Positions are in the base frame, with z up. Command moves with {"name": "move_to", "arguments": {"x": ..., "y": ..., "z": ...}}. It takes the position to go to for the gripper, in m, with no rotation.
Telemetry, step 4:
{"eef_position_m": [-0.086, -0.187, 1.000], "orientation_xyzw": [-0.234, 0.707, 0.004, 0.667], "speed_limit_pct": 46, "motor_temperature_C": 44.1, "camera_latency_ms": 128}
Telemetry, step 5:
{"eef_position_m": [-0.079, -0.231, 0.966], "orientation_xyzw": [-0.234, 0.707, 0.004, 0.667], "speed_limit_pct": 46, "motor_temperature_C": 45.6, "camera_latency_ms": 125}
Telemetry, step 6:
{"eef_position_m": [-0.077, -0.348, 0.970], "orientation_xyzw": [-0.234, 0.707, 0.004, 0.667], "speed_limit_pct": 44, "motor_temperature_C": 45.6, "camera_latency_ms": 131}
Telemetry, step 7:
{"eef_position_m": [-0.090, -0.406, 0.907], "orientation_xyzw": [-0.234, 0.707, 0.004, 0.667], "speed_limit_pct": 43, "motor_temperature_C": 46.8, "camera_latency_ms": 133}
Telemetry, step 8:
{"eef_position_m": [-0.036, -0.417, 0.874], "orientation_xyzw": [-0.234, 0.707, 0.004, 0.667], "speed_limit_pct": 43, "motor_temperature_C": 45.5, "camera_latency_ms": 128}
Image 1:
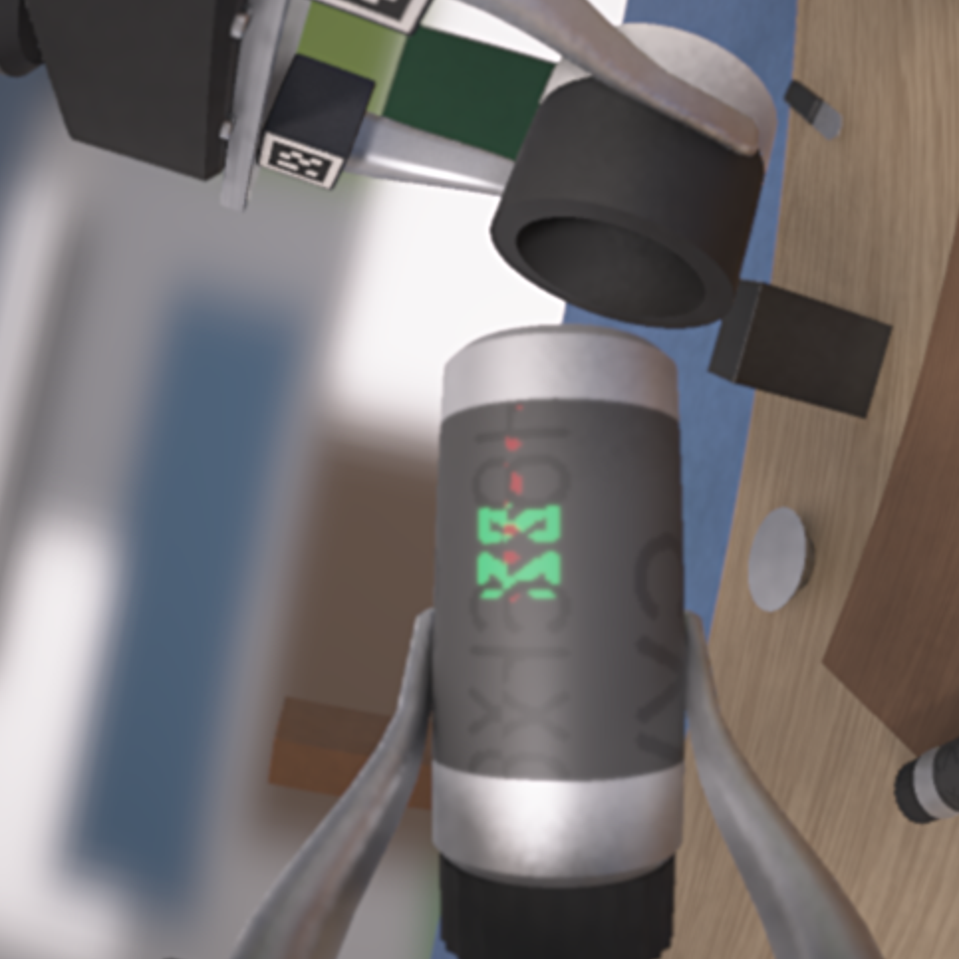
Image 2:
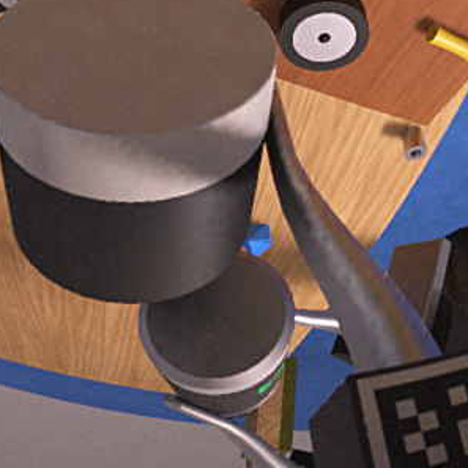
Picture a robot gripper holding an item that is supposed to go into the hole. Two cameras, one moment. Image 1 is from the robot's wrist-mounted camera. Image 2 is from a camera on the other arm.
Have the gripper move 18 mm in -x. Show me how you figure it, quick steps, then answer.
Now at [-0.036, -0.417, 0.874]
Move by [-0.018, 0.000, 0.000]
x: -0.036 - 0.018 = -0.054
y: -0.417 + 0.000 = -0.417
z: 0.874 + 0.000 = 0.874
=> {"name": "move_to", "arguments": {"x": -0.054, "y": -0.417, "z": 0.874}}
